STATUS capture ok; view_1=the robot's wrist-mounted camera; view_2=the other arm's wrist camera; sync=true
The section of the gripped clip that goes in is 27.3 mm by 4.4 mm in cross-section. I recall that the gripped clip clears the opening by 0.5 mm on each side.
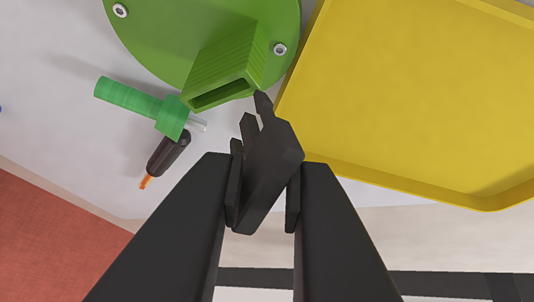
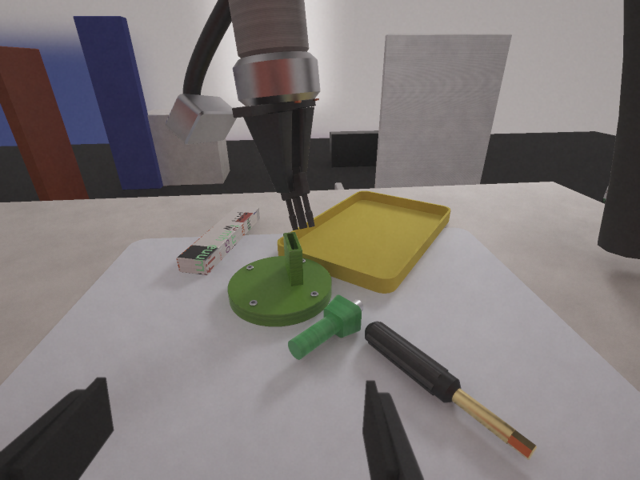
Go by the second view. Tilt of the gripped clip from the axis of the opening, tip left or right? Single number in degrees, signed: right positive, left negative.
+11
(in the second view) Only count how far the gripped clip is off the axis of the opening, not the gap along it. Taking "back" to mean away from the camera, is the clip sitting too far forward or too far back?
too far back
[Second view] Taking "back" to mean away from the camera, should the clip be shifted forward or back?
forward
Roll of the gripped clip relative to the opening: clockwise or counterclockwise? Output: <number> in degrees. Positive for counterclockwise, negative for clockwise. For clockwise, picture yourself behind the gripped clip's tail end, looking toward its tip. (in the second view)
+31
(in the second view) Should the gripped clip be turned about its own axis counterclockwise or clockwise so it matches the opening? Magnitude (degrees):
Clockwise, 31°
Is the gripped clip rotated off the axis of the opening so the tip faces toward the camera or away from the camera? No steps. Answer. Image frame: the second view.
Toward
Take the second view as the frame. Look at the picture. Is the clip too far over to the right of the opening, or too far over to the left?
right
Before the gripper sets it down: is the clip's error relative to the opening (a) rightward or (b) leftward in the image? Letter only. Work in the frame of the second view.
a
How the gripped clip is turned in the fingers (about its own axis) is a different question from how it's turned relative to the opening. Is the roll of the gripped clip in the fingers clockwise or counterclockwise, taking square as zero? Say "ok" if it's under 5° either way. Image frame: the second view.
Clockwise
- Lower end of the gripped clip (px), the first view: [247, 118]
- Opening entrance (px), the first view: [217, 94]
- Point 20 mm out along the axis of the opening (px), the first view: [204, 134]
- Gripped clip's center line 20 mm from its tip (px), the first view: [254, 148]
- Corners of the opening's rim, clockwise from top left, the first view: [186, 100], [243, 76], [251, 87], [195, 109]
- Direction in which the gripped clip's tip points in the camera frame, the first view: [-0.17, -0.56, 0.81]
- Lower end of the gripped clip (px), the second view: [303, 228]
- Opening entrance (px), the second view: [292, 241]
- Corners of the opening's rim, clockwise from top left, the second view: [286, 233], [292, 233], [298, 248], [291, 249]
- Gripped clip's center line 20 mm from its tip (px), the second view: [297, 204]
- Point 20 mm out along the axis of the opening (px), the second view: [291, 218]
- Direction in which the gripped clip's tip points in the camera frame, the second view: [0.23, 0.97, 0.09]
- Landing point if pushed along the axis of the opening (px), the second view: [303, 235]
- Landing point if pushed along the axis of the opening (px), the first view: [249, 107]
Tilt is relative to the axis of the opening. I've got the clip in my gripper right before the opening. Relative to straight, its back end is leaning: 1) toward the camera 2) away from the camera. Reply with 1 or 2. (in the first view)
1
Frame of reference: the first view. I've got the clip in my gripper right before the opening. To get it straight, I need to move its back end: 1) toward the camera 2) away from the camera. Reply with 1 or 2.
2
